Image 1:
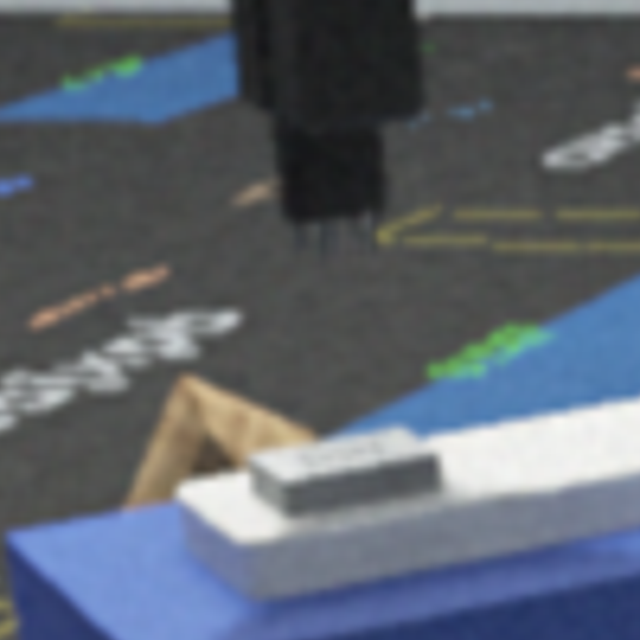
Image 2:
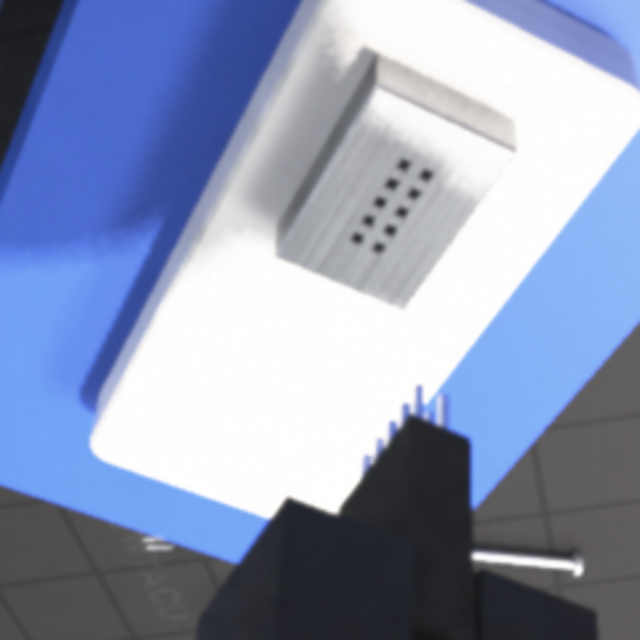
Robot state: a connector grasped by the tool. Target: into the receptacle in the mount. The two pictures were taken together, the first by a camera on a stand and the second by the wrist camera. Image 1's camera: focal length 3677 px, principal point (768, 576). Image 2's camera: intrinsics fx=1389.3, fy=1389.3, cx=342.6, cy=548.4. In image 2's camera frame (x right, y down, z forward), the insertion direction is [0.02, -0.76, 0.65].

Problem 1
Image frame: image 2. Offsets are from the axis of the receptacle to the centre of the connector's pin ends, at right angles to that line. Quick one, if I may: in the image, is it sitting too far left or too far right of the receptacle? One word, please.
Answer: right
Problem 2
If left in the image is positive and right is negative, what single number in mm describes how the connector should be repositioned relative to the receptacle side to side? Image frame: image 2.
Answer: +1.2 mm
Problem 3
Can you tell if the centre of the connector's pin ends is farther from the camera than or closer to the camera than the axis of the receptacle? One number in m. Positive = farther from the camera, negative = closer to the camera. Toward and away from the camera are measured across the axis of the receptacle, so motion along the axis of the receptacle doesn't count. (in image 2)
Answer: 0.0044
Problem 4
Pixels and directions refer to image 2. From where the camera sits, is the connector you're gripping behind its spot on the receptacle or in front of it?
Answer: Behind
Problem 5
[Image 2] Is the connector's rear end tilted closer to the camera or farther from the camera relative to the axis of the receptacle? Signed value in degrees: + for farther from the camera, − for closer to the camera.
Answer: -1
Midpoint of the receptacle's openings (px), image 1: (343, 453)
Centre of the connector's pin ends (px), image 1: (338, 255)
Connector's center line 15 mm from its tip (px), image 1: (328, 149)
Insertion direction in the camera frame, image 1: [0.06, 0.95, 0.30]
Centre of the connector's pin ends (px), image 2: (403, 426)
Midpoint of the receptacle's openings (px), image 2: (391, 208)
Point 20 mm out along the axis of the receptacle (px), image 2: (391, 337)
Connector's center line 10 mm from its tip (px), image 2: (401, 506)
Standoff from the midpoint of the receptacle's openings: 0.0275 m
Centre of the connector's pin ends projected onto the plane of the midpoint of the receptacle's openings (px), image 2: (402, 242)
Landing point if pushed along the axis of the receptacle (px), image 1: (358, 444)
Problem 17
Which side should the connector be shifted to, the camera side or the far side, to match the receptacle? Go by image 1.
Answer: The camera side, 4.0 mm.
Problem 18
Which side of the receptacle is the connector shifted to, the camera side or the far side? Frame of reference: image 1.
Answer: The far side, 4.0 mm.
